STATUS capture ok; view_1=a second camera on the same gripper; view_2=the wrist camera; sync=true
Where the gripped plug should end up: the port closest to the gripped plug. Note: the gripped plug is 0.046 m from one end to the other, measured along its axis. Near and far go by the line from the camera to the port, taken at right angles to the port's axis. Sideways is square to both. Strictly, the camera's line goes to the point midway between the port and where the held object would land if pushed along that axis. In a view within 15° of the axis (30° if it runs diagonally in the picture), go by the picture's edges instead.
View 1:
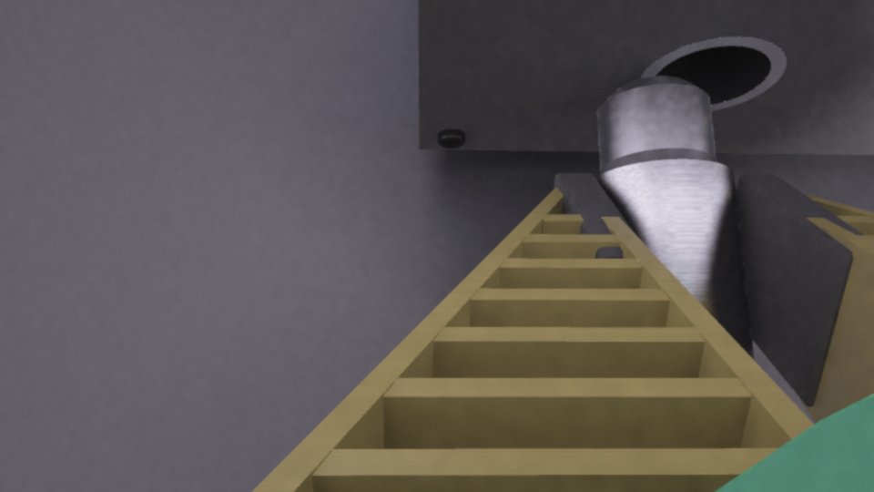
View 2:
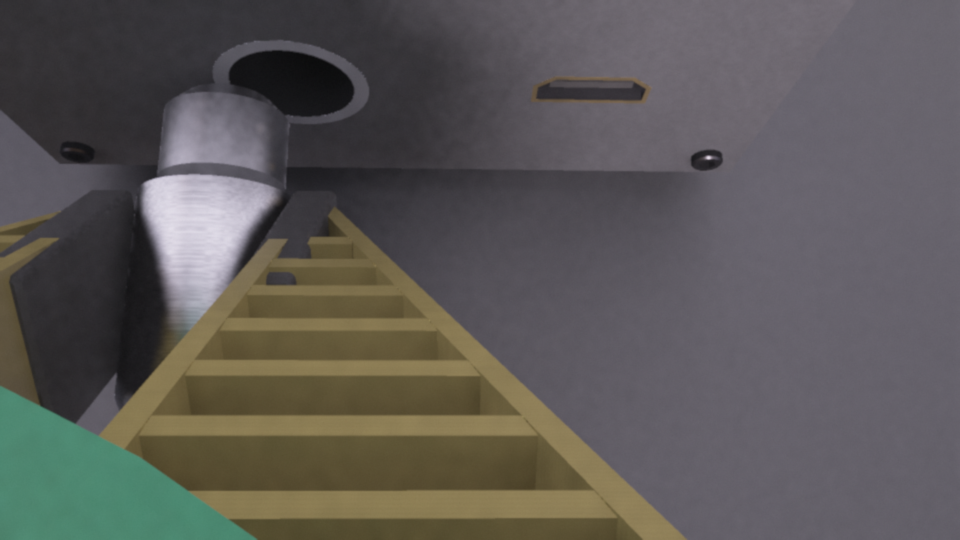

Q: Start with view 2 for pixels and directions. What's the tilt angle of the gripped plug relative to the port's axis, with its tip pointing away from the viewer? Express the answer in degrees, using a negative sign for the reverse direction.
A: -4
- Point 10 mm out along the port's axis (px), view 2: (286, 153)
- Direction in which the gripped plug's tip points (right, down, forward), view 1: [0.00, -0.97, 0.24]
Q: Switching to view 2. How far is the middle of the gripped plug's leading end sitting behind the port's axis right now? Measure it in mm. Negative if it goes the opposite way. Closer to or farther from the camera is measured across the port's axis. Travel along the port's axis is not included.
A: 3.6
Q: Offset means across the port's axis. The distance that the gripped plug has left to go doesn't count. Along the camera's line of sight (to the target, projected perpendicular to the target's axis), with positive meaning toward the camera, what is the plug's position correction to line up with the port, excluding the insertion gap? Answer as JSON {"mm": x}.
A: {"mm": 3.6}
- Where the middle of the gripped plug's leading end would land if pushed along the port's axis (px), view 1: (649, 81)
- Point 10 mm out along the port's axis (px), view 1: (718, 139)
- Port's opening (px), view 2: (292, 85)
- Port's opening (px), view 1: (710, 78)
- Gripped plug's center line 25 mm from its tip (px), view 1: (664, 260)
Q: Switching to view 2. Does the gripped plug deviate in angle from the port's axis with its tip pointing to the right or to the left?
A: Left
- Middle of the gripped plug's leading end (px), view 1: (651, 93)
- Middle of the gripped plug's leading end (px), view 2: (229, 103)
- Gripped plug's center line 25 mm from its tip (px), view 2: (214, 285)
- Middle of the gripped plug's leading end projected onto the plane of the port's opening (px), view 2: (231, 89)
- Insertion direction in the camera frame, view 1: [0.00, -0.95, 0.32]
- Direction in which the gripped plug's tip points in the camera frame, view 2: [0.00, -0.97, 0.24]
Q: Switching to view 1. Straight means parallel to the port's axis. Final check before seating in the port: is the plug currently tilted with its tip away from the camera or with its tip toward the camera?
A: It is tilted with its tip 5° toward the camera.
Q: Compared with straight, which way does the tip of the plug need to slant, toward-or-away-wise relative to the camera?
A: Away from the camera
